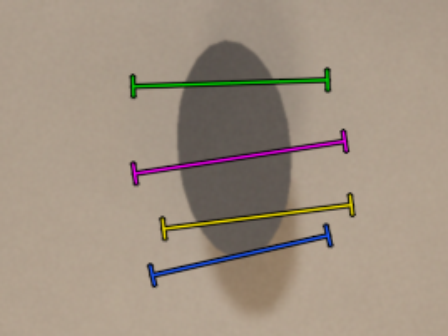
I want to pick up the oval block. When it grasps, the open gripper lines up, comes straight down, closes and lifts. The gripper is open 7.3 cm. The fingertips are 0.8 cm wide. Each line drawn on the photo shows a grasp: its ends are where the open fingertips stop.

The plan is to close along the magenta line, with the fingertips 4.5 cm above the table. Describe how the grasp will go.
The fingers miss it, and close on air.
